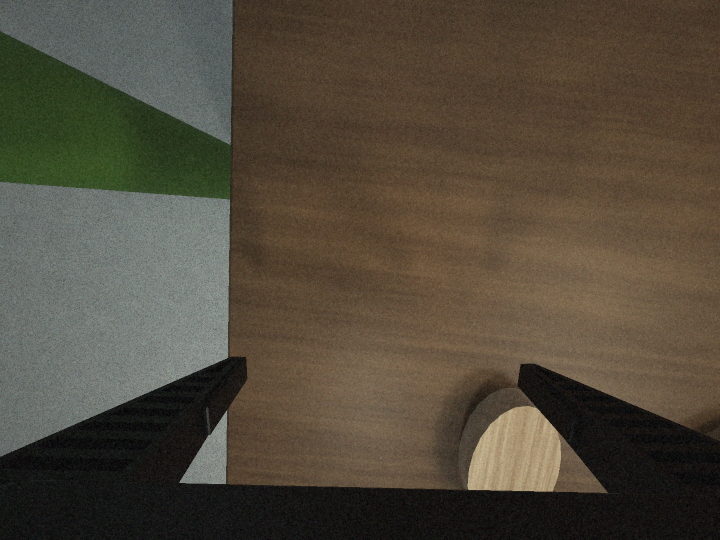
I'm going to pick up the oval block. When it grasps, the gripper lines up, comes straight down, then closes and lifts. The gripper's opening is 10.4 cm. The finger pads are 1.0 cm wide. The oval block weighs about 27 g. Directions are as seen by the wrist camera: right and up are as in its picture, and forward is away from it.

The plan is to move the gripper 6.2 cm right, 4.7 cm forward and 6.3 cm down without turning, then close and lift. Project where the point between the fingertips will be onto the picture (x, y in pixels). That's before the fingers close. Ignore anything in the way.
[489, 455]

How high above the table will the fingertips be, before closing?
0.9 cm

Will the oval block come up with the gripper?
Yes

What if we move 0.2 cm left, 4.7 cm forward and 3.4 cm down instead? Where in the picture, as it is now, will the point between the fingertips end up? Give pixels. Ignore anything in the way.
[371, 403]

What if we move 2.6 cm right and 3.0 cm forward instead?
[431, 349]

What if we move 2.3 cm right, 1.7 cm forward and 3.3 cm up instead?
[432, 282]
